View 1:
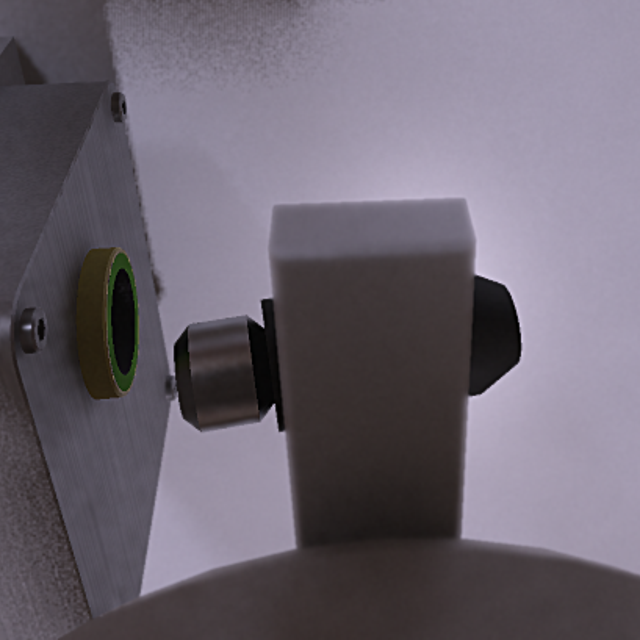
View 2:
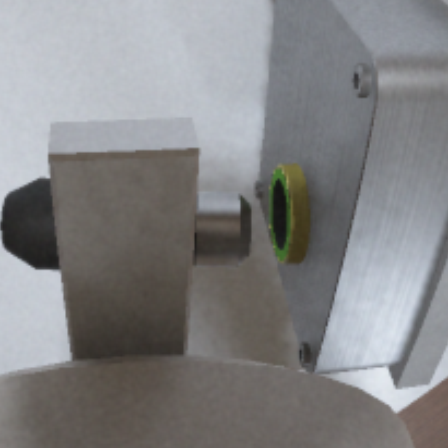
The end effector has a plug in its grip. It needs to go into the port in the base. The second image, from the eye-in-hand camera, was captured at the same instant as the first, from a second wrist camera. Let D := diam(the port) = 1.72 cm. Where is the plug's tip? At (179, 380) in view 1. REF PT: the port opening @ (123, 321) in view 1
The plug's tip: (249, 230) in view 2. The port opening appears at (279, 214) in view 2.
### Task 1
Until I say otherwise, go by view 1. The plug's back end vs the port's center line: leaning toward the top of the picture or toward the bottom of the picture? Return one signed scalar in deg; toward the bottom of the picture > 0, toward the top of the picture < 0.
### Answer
-5
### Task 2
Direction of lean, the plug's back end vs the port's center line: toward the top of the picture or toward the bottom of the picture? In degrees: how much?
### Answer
up, 5°
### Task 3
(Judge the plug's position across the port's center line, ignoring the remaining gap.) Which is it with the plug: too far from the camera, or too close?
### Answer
Too close to the camera, 5.0 mm.
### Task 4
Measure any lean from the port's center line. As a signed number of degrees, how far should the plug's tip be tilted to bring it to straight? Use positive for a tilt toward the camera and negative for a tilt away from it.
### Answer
-4°
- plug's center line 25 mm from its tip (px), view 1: (337, 353)
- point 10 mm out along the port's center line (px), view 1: (186, 316)
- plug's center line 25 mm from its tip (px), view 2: (135, 227)
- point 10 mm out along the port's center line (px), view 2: (238, 216)
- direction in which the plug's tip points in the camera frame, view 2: [1.00, 0.02, -0.08]
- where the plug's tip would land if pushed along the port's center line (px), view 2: (290, 228)
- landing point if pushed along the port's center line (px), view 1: (117, 385)
